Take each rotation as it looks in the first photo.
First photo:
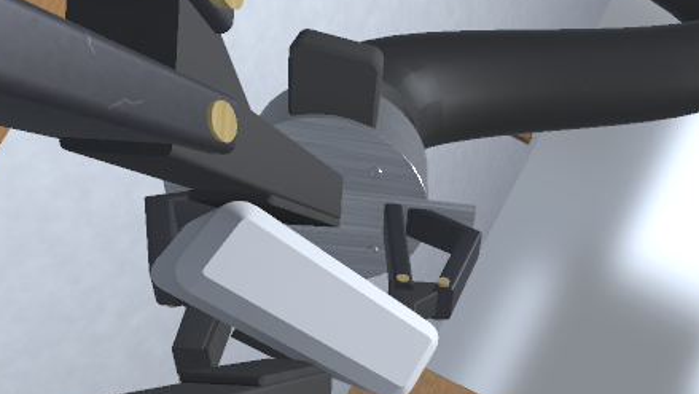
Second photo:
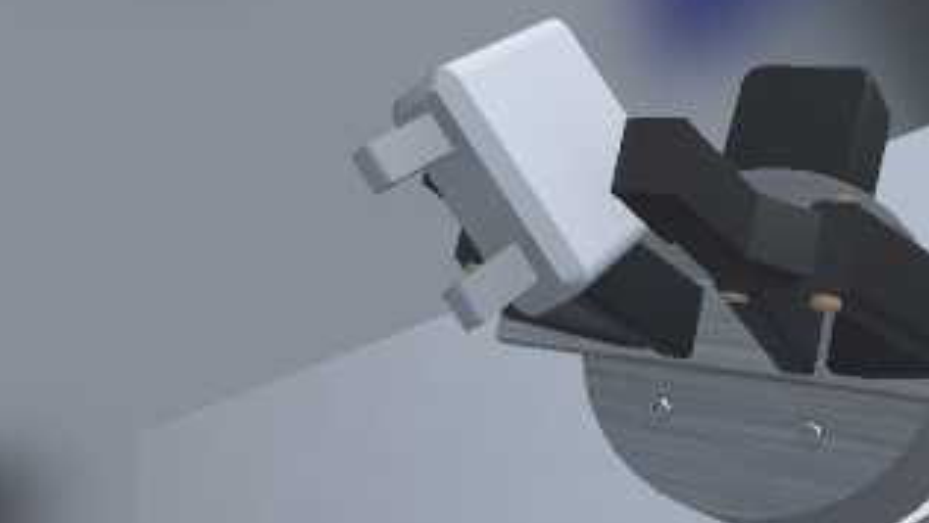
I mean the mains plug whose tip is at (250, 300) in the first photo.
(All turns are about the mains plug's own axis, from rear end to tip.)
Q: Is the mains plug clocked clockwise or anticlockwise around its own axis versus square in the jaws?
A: Clockwise
